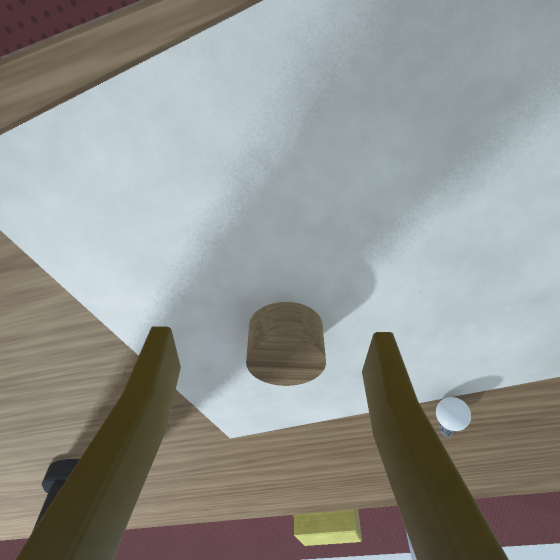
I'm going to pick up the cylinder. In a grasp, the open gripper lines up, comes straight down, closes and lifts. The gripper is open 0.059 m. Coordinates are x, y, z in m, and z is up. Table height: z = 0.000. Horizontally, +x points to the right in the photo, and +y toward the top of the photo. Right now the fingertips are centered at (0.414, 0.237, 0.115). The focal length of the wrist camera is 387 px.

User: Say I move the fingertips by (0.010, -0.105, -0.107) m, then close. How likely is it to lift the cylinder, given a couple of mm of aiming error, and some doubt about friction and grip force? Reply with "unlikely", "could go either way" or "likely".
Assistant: could go either way

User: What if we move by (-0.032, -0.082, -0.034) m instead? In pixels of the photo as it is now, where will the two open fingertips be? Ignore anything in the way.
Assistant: (156, 391) and (270, 394)

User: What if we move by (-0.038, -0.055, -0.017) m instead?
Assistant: (121, 392) and (255, 395)

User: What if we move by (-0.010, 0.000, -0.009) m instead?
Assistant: (152, 327) and (333, 332)

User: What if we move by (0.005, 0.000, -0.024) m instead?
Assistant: (203, 293) and (369, 297)

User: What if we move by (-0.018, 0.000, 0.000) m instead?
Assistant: (118, 349) and (309, 353)

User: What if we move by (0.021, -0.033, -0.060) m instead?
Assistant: (257, 289) and (380, 292)

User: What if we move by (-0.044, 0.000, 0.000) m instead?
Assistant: (32, 348) and (224, 353)
